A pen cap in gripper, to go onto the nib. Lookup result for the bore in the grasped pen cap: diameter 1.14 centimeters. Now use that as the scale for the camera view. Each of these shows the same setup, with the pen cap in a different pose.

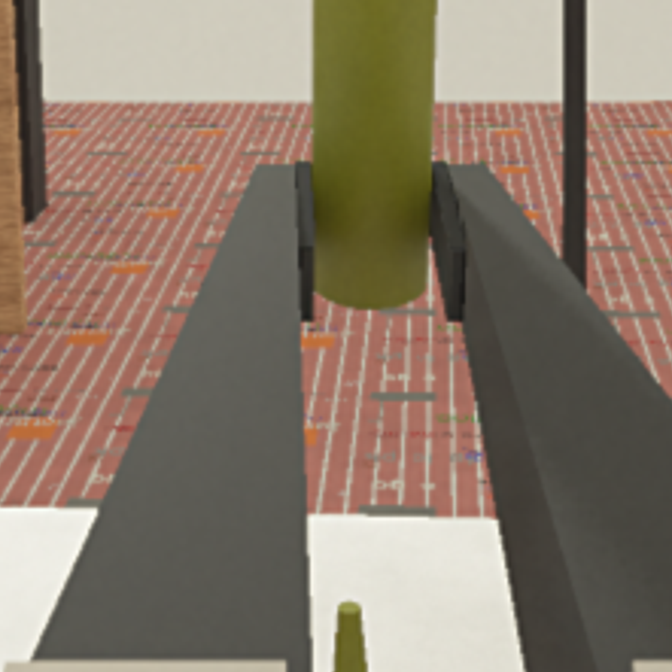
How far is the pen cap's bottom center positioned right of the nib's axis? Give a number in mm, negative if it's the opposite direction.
3.0
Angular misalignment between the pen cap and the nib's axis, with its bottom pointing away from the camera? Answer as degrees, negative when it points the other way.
10.5
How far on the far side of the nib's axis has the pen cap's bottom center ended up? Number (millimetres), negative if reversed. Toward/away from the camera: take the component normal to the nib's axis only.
-2.3
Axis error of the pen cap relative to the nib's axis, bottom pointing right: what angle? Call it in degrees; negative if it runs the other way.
-1.7
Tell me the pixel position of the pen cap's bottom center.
(368, 282)
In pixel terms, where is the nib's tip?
(349, 607)
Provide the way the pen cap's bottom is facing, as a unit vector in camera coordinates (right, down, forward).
[0.00, 0.95, 0.32]

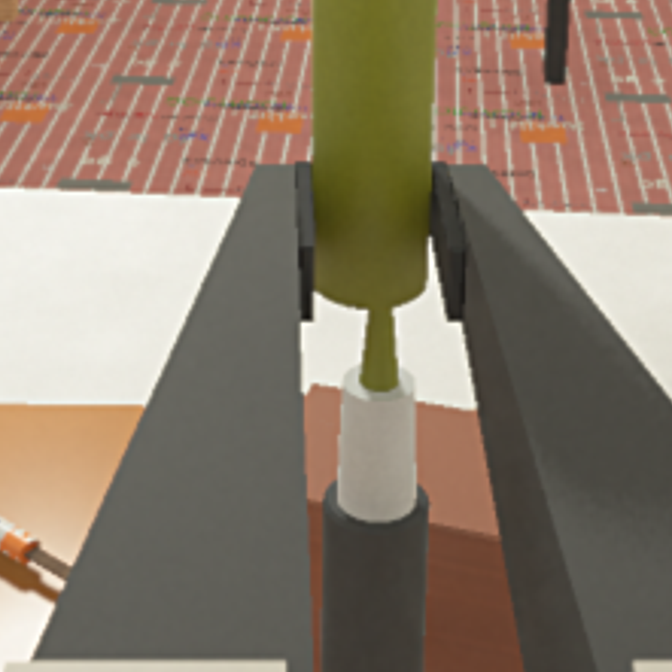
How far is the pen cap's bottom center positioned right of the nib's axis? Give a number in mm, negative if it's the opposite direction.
-1.5
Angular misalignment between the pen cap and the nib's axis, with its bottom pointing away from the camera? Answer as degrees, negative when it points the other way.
0.0
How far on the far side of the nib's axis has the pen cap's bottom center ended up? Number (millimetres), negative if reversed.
-1.0
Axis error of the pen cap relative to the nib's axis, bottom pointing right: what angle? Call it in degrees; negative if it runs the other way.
0.0
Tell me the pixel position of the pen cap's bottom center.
(368, 282)
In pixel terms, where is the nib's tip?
(380, 300)
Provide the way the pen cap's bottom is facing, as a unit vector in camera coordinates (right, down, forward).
[0.00, 0.95, 0.32]

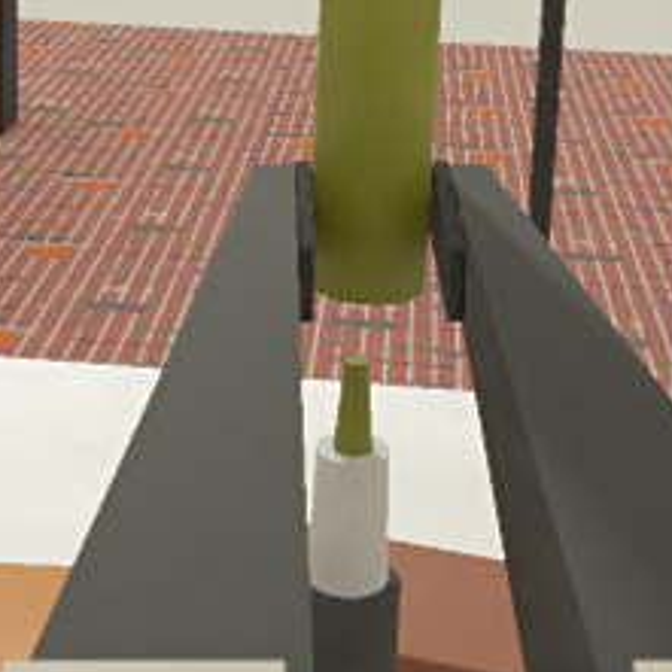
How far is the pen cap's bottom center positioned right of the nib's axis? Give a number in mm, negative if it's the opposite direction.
0.7
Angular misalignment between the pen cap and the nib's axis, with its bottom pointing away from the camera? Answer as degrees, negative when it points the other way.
0.0
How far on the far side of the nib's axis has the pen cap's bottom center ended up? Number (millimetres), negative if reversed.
0.0
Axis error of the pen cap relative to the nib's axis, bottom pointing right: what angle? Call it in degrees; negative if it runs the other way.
0.0
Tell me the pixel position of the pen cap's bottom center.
(366, 285)
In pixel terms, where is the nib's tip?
(356, 360)
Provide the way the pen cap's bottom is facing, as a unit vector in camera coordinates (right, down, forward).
[-0.04, 0.98, 0.18]

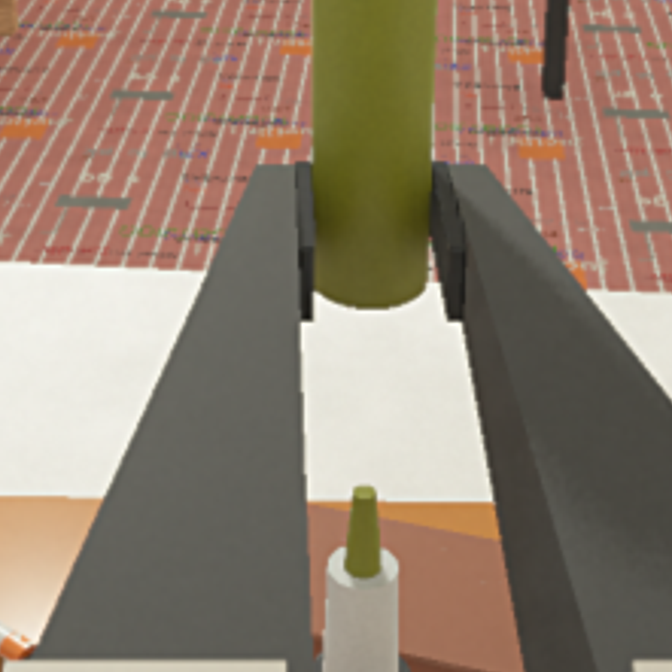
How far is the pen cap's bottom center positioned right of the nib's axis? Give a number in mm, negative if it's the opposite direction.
0.0
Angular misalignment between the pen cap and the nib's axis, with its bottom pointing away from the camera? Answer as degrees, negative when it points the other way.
0.0
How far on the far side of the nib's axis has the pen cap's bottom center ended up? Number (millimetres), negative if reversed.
0.0
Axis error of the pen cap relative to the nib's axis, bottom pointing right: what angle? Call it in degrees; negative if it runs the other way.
0.0
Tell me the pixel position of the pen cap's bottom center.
(368, 282)
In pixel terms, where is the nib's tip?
(364, 491)
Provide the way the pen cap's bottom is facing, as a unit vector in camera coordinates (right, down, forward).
[0.00, 0.95, 0.32]

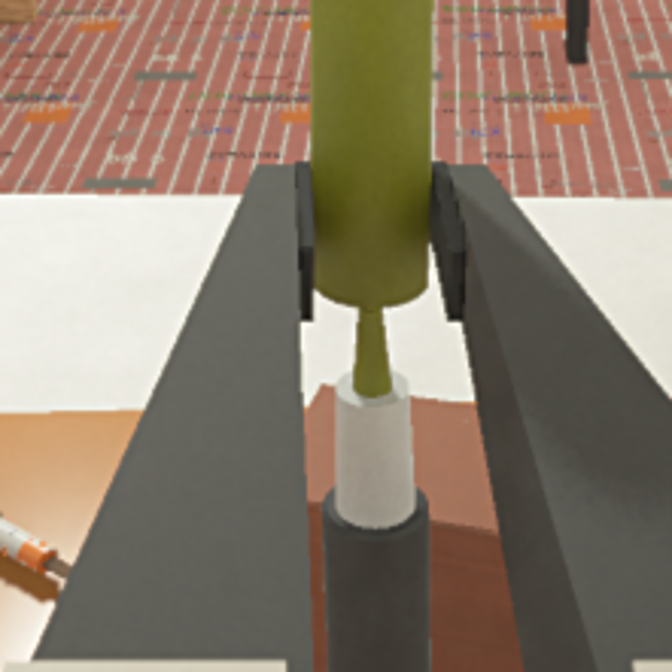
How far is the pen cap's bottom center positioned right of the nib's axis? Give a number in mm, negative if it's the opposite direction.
0.0
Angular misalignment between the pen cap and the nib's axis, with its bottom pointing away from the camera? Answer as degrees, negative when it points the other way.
-3.0
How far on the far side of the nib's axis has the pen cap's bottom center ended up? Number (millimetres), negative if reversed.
0.7
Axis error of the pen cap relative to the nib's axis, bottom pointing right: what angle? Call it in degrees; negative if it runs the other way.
-1.6
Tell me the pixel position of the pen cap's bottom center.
(370, 283)
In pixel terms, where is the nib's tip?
(370, 305)
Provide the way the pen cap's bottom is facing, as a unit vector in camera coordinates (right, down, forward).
[0.01, 0.96, 0.28]

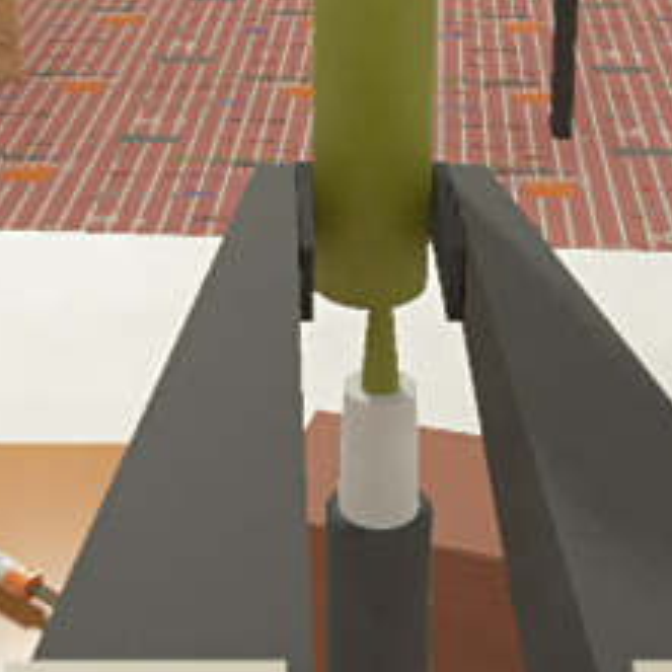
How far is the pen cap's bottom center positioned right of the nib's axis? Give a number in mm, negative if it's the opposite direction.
-1.4
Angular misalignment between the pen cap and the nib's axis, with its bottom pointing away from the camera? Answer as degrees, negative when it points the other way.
2.1
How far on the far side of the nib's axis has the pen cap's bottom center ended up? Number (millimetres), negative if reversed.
-0.1
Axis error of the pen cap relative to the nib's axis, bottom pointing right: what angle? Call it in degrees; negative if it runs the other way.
-0.7
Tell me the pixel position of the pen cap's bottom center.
(368, 282)
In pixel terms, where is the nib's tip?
(380, 302)
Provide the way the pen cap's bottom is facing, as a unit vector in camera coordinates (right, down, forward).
[0.00, 0.95, 0.32]

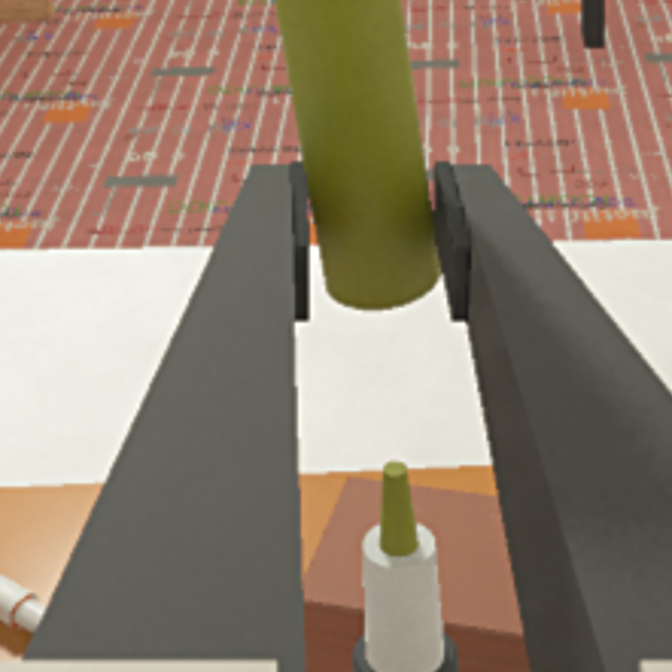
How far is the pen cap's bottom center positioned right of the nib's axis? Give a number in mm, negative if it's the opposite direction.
-0.2
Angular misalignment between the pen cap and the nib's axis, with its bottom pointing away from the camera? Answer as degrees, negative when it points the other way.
1.6
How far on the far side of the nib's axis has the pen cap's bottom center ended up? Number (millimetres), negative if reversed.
4.7
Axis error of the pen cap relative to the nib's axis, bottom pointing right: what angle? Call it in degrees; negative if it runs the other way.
5.2
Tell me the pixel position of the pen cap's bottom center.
(383, 279)
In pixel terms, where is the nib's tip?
(394, 468)
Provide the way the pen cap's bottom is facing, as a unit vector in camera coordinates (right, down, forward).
[0.16, 0.92, 0.36]

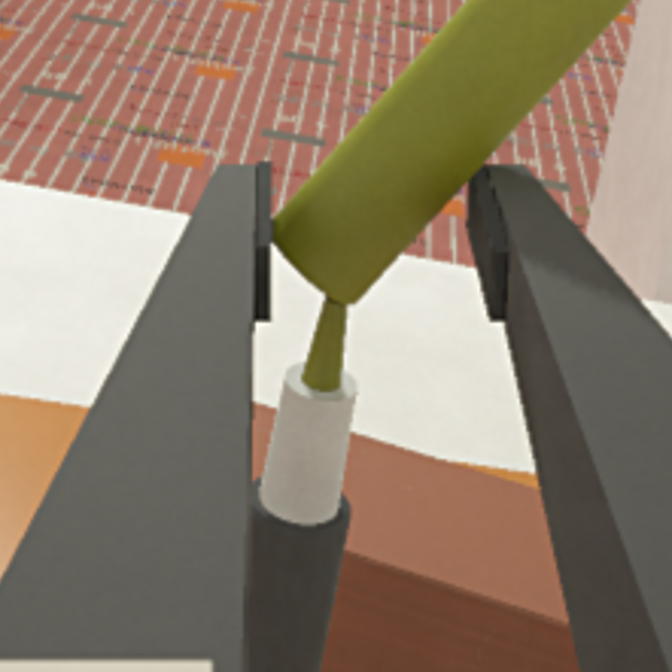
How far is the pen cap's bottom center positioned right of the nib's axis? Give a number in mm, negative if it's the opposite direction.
-3.7
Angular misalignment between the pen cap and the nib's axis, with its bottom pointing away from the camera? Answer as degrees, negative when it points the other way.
-9.9
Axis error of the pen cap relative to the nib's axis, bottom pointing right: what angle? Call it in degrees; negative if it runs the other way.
-30.7
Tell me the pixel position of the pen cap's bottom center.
(310, 265)
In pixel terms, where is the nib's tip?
(336, 298)
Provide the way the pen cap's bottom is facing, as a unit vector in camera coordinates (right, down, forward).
[-0.65, 0.75, 0.14]
